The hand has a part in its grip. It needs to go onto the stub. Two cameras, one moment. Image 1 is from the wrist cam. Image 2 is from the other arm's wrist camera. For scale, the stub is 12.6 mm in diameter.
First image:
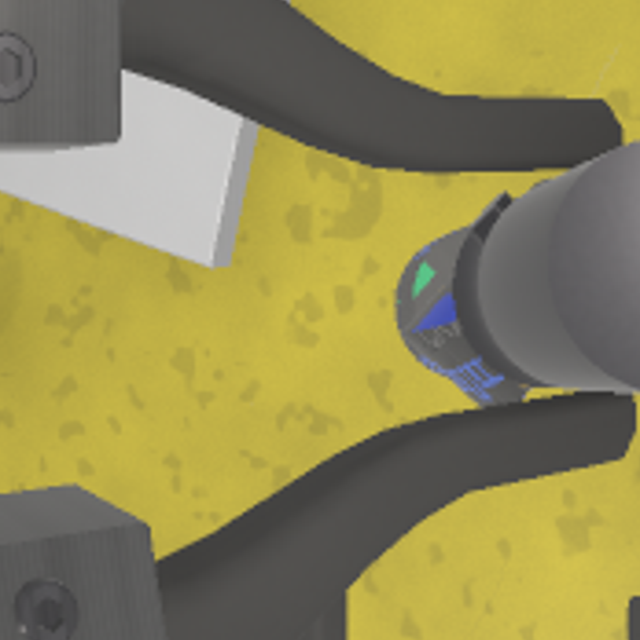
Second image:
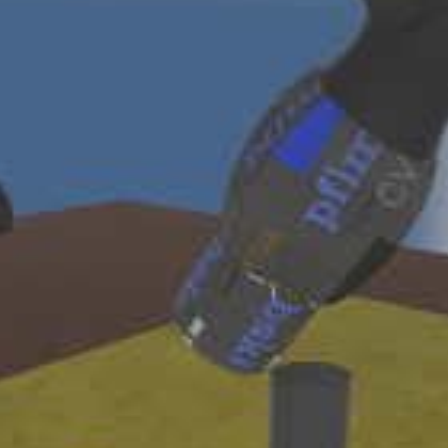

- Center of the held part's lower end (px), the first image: [465, 307]
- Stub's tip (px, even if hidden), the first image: [570, 261]
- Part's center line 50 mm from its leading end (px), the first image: [571, 285]
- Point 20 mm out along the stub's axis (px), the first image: [515, 267]
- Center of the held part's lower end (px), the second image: [224, 333]
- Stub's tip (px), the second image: [311, 374]
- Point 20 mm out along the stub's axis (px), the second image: [316, 244]
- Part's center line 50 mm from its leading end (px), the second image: [420, 54]
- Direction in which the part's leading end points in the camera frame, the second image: [-0.54, 0.65, 0.54]
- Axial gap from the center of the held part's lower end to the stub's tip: 5.1 mm
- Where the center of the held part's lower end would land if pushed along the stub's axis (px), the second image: [224, 364]
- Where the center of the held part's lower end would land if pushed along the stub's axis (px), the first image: [480, 304]
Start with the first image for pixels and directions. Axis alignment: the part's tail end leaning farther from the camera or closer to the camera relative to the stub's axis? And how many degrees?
Closer, 34.5 deg
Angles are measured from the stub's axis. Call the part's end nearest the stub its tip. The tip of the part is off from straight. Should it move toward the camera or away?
toward
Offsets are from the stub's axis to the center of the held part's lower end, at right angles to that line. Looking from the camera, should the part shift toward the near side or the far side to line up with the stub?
Near side
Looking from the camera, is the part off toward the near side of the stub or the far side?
Far side
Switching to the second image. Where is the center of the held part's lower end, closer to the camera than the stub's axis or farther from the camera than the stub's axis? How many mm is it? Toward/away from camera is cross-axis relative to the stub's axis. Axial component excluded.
Farther, 3.5 mm
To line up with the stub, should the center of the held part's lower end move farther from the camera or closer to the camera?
Closer
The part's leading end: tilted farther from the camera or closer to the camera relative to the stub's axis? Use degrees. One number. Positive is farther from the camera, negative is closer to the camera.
18.1
